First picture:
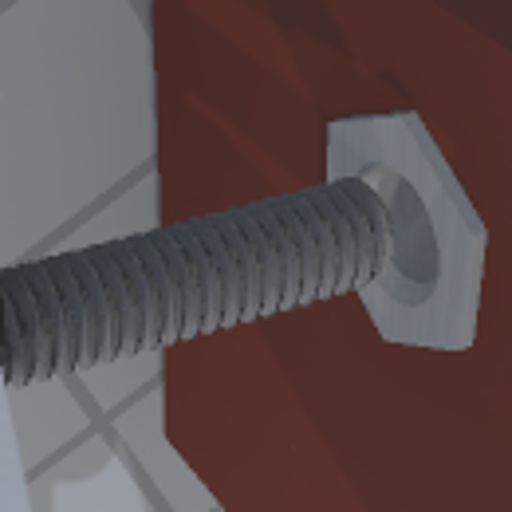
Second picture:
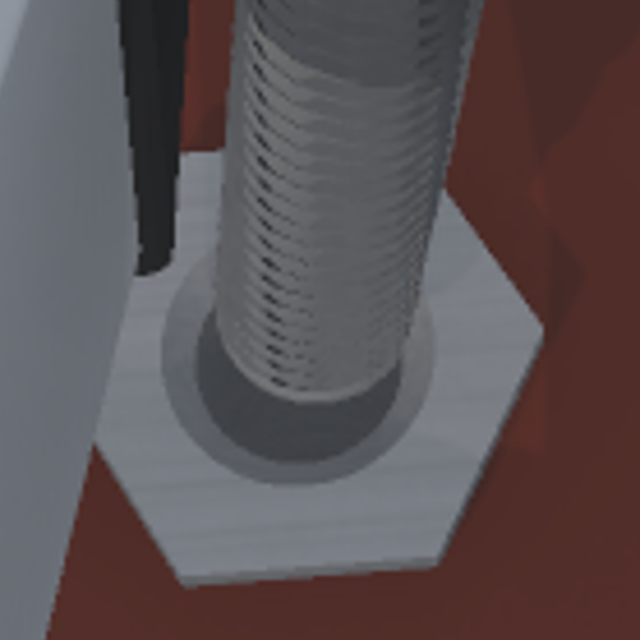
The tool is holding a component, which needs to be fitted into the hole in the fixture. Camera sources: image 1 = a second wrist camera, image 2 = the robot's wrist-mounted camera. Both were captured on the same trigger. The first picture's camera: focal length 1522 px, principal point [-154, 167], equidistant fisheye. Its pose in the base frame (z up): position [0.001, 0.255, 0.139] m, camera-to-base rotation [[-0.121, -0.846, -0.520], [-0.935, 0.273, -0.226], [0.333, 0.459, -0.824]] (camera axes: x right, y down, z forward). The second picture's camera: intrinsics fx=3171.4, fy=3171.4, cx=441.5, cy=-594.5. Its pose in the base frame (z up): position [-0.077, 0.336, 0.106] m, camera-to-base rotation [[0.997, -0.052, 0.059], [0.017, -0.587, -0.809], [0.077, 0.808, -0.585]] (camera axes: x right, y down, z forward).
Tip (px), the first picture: [364, 229]
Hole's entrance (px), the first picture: [393, 234]
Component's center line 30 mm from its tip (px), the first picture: [62, 314]
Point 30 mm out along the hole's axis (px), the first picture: [97, 346]
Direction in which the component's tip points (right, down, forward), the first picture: [0.94, -0.21, 0.26]
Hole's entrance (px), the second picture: [298, 347]
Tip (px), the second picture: [313, 308]
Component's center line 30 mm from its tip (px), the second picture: [352, 42]
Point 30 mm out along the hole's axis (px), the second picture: [270, 99]
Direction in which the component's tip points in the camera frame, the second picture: [-0.09, 0.59, 0.80]
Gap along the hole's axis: 2.6 mm
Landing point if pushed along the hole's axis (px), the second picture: [315, 327]
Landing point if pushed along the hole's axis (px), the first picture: [387, 220]
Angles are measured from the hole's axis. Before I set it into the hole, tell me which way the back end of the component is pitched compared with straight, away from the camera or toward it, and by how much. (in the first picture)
Toward the camera by 3°
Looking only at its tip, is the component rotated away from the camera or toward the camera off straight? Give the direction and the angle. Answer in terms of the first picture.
Away from the camera, 3°
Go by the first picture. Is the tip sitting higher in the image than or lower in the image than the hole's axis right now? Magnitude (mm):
Higher, 1.3 mm
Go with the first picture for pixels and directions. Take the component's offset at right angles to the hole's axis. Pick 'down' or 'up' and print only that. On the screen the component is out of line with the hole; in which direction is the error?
up
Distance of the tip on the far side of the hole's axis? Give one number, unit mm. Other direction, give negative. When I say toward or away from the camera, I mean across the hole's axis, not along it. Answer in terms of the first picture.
0.1
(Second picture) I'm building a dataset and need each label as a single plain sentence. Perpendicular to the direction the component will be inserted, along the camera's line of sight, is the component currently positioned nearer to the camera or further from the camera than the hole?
It is positioned further from the camera.
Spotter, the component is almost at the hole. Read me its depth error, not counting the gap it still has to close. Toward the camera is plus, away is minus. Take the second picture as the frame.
-0.9 mm
